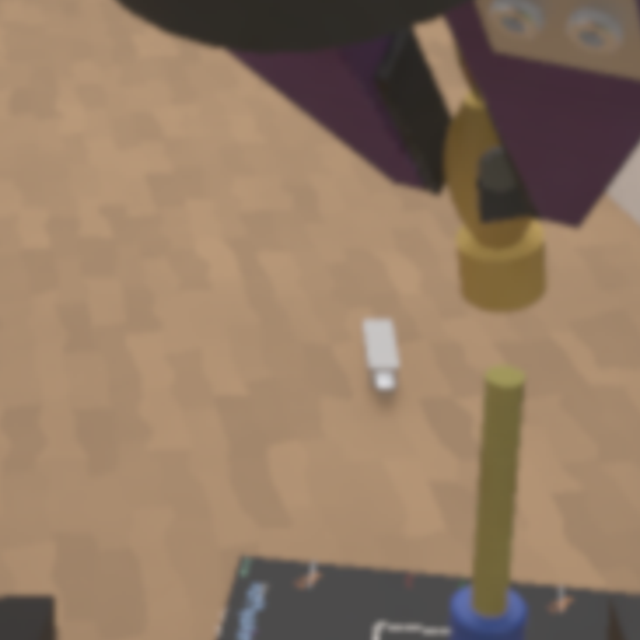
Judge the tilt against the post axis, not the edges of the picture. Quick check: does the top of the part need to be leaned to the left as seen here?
No.

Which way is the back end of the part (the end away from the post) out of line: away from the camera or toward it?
Toward it

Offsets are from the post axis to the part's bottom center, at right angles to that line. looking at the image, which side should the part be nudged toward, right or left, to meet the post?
right
